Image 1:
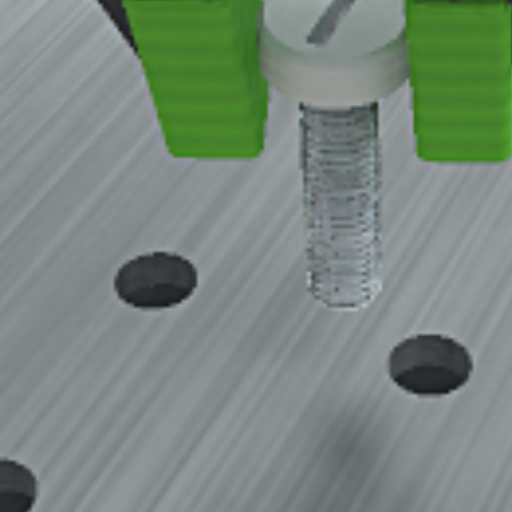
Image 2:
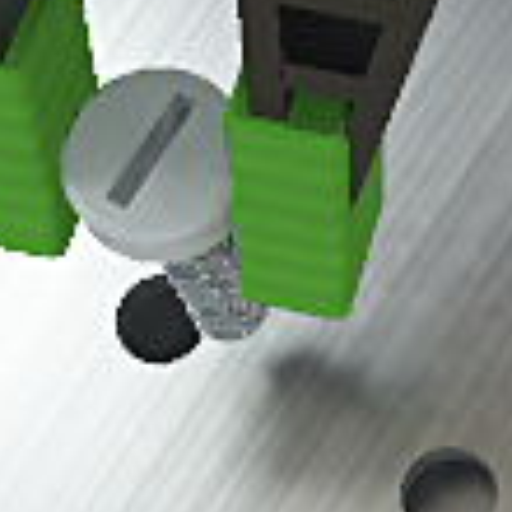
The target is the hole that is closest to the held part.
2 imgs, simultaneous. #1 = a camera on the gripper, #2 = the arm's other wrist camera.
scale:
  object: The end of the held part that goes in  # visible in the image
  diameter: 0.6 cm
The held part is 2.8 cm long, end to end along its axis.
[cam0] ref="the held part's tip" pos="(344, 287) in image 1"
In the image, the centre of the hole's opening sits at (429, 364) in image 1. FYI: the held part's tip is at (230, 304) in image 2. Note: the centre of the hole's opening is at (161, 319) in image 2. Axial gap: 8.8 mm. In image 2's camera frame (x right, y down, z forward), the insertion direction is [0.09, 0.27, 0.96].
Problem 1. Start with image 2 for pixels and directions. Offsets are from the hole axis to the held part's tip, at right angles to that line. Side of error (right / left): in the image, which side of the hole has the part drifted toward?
Right

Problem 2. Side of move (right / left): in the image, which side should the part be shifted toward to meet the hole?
Left

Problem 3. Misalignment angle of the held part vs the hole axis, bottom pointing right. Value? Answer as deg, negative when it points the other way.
-1

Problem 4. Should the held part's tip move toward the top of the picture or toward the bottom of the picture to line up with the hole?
Up

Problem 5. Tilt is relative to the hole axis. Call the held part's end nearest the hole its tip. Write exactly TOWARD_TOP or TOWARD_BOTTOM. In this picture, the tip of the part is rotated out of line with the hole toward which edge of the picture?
TOWARD_BOTTOM

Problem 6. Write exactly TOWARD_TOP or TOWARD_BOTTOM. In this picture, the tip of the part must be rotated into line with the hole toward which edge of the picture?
TOWARD_TOP

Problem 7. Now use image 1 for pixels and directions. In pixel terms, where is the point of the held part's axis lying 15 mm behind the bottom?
(340, 151)

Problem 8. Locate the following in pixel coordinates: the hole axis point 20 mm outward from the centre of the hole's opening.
(434, 187)

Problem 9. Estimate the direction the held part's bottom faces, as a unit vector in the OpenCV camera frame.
[-0.06, 0.72, 0.69]

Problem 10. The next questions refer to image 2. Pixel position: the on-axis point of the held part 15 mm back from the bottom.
(192, 230)

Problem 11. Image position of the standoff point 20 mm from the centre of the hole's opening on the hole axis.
(98, 237)

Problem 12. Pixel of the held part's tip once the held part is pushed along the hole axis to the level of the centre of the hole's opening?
(250, 337)

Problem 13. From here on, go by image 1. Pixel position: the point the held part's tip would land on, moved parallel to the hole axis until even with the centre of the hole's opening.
(345, 361)
